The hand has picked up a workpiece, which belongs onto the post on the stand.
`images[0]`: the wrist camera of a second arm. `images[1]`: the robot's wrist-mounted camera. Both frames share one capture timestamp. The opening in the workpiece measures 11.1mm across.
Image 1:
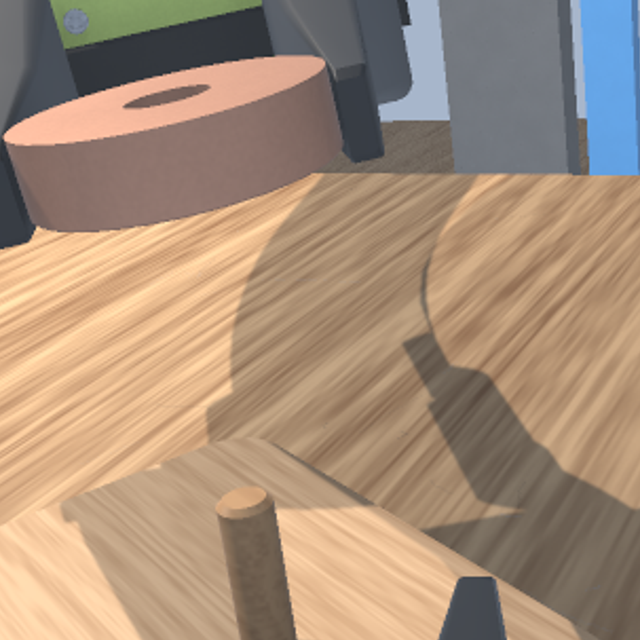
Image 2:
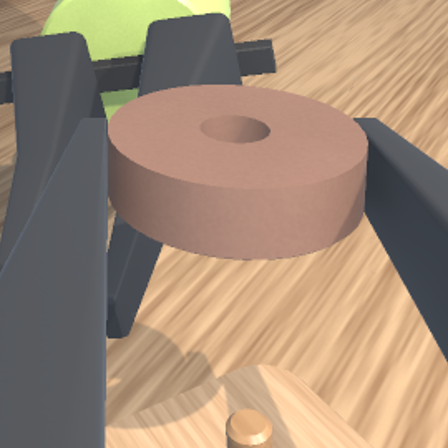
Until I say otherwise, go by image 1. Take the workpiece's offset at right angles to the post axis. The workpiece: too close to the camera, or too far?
Too far
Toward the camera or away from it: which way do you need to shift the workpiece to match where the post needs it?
Toward
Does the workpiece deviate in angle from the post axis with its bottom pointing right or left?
Right
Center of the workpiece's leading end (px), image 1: [189, 177]
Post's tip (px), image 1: [243, 497]
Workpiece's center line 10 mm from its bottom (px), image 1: [168, 101]
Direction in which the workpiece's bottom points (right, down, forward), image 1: [0.19, 0.91, 0.36]
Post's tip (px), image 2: [248, 422]
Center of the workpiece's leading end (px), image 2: [233, 191]
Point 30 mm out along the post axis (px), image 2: [237, 264]
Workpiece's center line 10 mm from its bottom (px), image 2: [234, 132]
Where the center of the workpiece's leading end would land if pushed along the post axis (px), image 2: [250, 436]
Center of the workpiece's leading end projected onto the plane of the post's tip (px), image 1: [243, 486]
